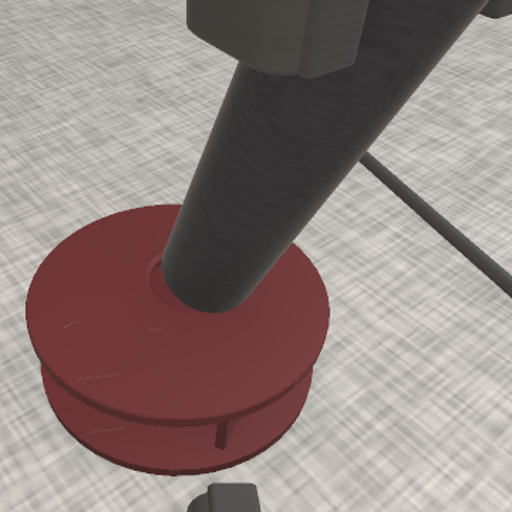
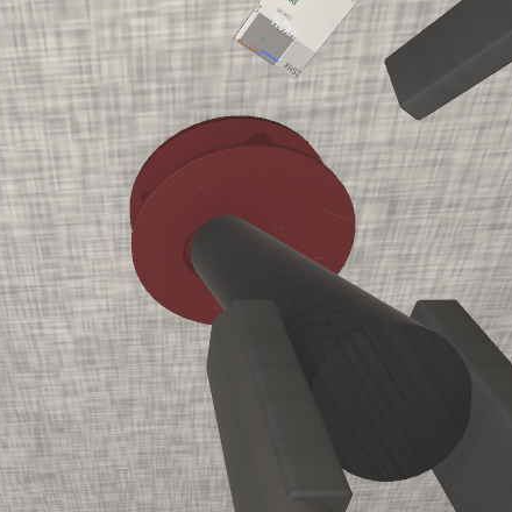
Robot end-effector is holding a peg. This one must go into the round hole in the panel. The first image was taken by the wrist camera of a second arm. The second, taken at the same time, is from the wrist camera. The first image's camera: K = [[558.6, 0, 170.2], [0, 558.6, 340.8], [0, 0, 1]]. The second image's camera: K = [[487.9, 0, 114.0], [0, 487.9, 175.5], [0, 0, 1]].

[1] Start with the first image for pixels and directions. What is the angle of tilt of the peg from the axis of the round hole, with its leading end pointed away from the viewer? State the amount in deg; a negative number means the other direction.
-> 20.6
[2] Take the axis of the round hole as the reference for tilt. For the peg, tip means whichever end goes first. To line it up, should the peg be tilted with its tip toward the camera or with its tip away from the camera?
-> Tilt it 20.6° with its tip toward the camera.
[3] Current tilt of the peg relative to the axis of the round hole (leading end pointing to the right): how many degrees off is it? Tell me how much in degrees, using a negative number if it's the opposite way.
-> -13.1
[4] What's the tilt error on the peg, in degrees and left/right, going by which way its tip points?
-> 13.1° left
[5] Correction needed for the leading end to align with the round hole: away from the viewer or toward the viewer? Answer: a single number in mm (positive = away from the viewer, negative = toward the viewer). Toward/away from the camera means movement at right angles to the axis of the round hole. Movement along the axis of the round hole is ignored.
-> 5.1
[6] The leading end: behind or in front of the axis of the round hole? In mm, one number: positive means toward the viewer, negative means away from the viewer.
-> 5.1
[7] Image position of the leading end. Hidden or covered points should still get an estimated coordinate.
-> [208, 268]
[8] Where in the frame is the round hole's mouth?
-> [195, 276]
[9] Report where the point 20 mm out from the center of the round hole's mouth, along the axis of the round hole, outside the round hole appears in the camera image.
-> [197, 223]
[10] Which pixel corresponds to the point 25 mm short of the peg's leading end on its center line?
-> [235, 223]
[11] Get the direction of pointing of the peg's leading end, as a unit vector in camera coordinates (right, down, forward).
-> [-0.20, 0.33, 0.92]
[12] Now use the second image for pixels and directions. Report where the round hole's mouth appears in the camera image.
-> [220, 251]
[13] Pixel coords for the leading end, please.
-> [226, 251]
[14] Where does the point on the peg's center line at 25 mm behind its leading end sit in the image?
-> [245, 269]
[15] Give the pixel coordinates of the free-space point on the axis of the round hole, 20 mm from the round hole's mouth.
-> [231, 285]
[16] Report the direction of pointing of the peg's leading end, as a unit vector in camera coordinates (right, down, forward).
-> [-0.03, -0.08, 1.00]
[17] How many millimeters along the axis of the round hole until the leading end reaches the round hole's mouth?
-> 8.0 mm
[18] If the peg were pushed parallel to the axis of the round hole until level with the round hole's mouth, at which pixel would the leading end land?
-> [222, 239]
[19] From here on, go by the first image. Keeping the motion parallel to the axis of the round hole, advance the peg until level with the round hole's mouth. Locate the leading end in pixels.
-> [207, 288]
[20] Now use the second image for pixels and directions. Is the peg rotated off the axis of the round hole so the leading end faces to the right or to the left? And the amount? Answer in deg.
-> 9.6° left
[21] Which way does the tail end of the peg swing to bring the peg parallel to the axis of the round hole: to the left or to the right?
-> Left
